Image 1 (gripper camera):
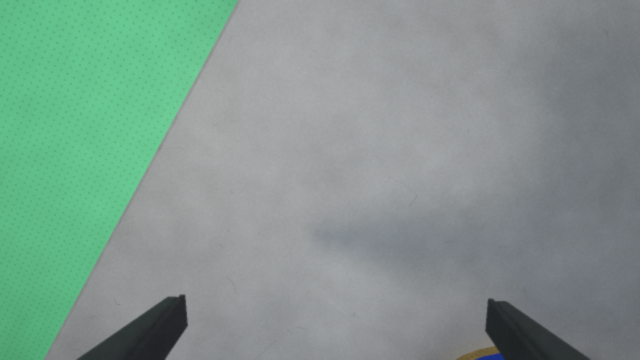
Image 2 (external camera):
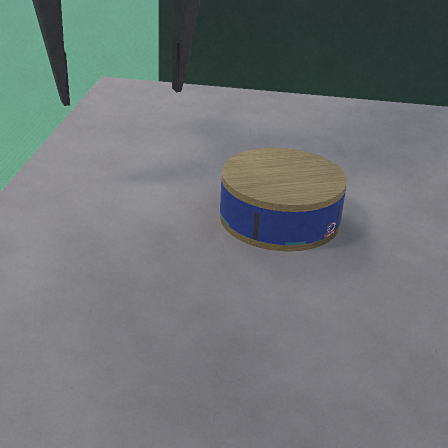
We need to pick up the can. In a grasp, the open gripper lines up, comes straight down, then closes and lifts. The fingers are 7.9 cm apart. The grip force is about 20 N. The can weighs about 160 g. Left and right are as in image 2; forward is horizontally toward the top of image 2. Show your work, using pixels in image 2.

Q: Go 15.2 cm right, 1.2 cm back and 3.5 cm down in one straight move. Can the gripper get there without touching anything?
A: Path of the gripper's tip: (123, 96) to (329, 157)
Height above the table: 6.5 cm to 3.0 cm
After 13.4 cm, a finger hits the can at (254, 159).
Answer: No
